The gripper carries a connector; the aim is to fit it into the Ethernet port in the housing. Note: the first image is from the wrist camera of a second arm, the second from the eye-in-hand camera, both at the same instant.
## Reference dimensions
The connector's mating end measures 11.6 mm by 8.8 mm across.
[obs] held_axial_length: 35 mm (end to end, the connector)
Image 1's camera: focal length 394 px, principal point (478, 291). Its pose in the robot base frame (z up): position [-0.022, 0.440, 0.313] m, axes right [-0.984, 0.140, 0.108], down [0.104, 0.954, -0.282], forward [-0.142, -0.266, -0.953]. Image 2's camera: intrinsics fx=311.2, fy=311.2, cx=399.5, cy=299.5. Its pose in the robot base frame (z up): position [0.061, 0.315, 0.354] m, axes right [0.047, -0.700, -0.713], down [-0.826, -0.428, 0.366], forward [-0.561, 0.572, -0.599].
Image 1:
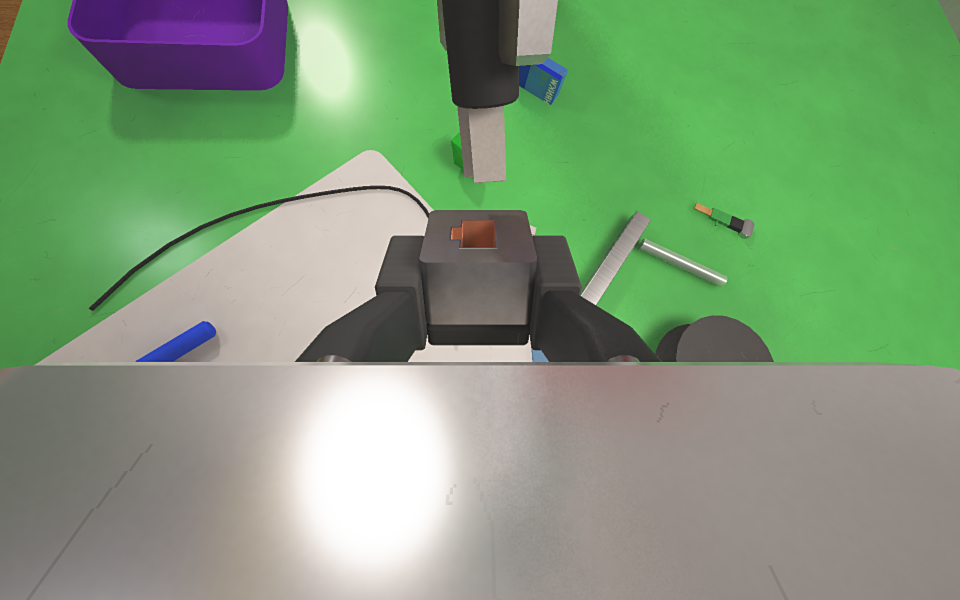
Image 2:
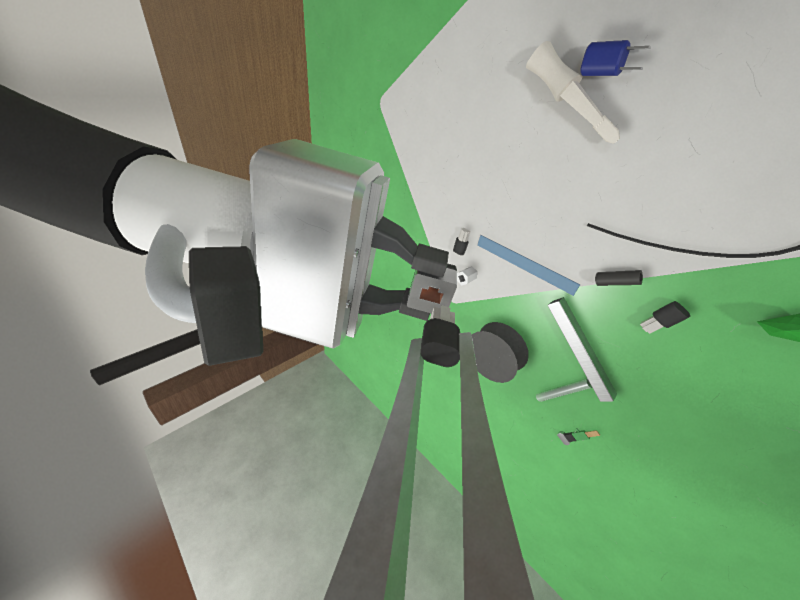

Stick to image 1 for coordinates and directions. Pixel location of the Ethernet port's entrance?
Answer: (478, 233)
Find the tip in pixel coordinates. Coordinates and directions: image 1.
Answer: (489, 172)
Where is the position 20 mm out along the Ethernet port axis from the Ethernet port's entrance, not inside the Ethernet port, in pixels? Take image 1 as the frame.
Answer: (478, 138)
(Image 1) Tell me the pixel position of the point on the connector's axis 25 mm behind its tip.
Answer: (482, 36)
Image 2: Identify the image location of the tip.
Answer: (442, 314)
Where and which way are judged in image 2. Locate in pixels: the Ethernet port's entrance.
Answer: (431, 296)
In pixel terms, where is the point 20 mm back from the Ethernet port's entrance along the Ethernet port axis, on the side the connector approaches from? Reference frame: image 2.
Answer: (429, 317)
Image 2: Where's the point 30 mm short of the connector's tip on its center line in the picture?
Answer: (440, 348)
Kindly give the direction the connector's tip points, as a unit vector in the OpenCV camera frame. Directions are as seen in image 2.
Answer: [0.15, -0.48, 0.86]
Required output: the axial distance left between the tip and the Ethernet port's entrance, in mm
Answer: 10.9 mm
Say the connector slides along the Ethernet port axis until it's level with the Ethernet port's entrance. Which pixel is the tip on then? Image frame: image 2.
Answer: (443, 303)
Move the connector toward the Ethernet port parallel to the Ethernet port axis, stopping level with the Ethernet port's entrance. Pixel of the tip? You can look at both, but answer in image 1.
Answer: (489, 217)
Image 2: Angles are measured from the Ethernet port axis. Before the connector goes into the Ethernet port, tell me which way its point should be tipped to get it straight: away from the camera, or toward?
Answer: Toward
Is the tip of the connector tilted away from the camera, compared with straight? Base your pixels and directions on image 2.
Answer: Yes
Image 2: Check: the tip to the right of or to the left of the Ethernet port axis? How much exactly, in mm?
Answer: right, 7.0 mm
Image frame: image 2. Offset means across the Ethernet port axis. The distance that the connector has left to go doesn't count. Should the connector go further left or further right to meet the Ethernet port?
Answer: left
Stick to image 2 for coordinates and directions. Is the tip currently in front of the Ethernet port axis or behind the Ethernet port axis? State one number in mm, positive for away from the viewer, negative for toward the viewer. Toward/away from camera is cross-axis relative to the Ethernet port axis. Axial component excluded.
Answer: 4.3
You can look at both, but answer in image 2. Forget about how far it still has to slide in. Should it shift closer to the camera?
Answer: Yes
